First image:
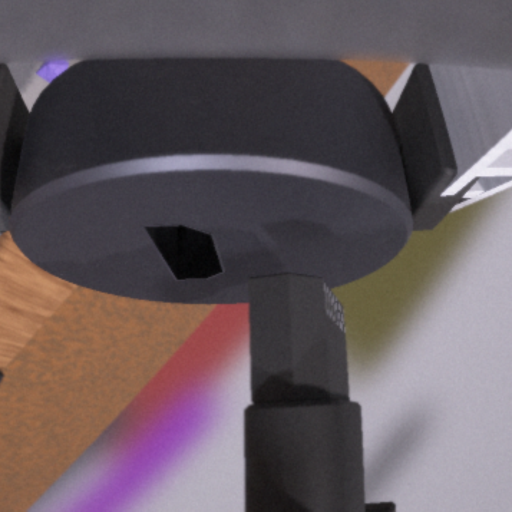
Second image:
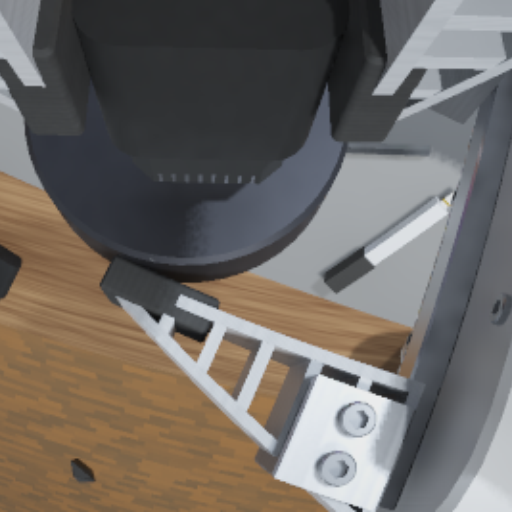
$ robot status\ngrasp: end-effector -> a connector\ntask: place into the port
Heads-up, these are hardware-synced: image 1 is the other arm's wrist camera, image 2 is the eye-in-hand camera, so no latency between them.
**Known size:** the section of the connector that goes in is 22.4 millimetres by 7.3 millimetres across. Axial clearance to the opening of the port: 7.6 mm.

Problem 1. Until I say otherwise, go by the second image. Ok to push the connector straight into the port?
Not yet. Roll the connector 16° clockwise, as seen from its back end. Move the connector 0.6 mm left and 15.7 mm farther from the camera. Then push it straight in.
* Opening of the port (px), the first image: (190, 255)
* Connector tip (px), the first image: (304, 296)
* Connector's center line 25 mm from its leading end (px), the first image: (312, 501)
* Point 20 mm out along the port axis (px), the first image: (188, 402)
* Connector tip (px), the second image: (207, 160)
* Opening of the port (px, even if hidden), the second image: (204, 89)
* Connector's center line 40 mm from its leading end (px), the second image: (210, 20)
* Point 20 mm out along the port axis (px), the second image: (205, 28)
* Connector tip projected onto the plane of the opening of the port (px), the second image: (206, 177)
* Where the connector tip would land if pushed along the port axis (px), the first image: (300, 238)

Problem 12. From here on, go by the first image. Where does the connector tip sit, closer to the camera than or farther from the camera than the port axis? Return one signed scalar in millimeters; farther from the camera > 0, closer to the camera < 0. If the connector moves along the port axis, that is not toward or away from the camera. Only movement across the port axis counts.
-5.6
